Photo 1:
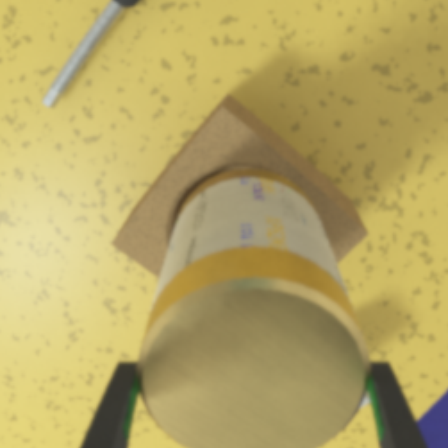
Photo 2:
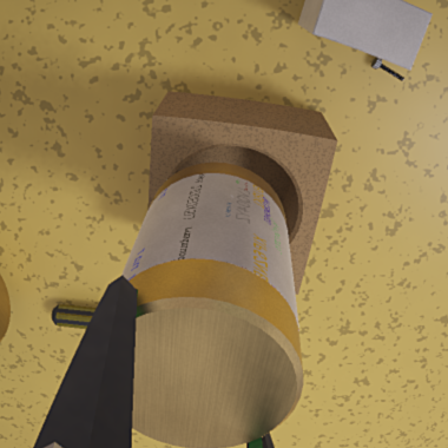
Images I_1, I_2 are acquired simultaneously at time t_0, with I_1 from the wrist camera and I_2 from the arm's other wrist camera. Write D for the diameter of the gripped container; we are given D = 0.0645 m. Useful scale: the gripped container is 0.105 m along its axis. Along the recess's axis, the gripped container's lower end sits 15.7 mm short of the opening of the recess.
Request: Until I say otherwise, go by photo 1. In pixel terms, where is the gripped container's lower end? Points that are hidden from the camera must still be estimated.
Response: (248, 238)
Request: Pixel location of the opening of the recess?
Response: (240, 235)
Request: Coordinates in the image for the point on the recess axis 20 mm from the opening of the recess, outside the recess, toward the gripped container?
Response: (239, 253)
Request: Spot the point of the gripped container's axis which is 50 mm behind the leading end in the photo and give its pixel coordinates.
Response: (250, 291)
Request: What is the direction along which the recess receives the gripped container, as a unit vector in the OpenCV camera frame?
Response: [0.00, -0.58, 0.82]
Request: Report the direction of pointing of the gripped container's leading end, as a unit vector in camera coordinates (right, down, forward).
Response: [-0.03, -0.57, 0.82]
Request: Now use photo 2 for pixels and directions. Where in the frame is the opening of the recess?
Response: (231, 210)
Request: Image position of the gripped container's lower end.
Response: (216, 224)
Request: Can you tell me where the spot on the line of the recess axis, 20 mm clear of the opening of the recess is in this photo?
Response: (230, 229)
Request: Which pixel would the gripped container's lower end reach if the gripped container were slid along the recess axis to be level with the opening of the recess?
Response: (218, 210)
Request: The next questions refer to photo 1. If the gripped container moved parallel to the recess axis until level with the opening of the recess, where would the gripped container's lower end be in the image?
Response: (248, 225)
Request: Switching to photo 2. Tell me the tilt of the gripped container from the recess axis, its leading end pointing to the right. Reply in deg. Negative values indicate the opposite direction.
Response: 0.8
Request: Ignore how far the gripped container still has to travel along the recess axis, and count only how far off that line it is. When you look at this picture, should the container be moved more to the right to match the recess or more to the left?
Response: right
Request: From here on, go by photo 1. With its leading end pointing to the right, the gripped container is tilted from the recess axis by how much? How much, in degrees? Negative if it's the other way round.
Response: -1.3
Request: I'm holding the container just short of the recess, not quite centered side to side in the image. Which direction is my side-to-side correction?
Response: Leftward.
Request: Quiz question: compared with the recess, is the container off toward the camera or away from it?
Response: Toward it
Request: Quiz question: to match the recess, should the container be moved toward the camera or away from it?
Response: Away from it
